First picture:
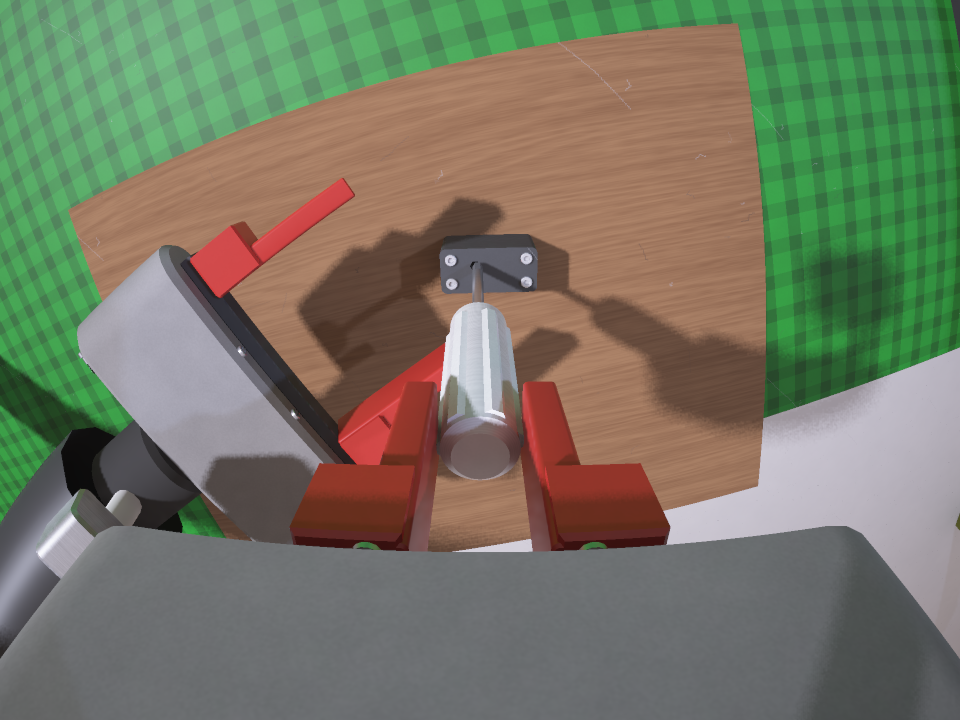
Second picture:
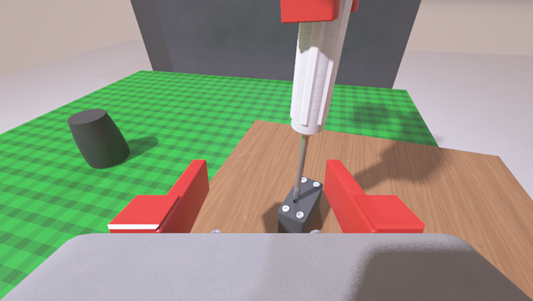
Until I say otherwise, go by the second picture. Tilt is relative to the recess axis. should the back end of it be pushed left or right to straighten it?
left

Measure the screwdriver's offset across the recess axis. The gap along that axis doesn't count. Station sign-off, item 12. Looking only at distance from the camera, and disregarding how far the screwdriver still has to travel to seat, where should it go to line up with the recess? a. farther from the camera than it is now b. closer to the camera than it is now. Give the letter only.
b
